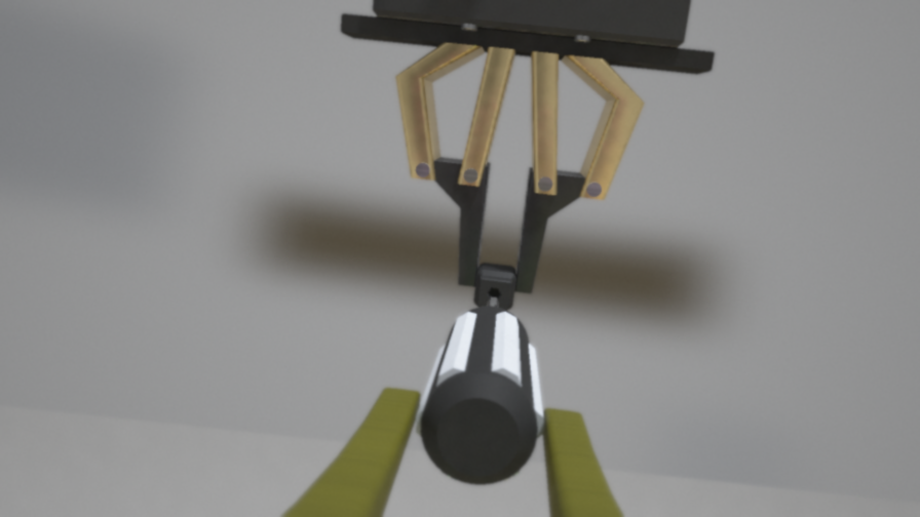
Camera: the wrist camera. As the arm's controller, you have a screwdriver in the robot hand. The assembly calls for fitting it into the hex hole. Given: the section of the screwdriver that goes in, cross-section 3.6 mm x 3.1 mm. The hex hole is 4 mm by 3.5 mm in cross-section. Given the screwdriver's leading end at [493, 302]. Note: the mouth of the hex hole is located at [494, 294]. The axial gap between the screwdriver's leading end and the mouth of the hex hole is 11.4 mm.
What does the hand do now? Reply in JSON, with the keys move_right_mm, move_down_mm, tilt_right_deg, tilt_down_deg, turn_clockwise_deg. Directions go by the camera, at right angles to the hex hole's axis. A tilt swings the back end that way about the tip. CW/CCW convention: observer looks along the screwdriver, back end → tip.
{"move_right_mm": 0.0, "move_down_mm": -0.1, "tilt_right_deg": 0, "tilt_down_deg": 0, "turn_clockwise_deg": 0}
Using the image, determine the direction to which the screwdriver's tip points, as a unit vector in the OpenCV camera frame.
[0.07, -0.15, 0.99]
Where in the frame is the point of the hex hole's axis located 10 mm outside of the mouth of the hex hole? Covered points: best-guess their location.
[493, 301]
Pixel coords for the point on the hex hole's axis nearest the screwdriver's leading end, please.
[493, 302]
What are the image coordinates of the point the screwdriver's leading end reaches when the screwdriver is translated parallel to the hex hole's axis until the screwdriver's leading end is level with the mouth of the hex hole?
[494, 294]
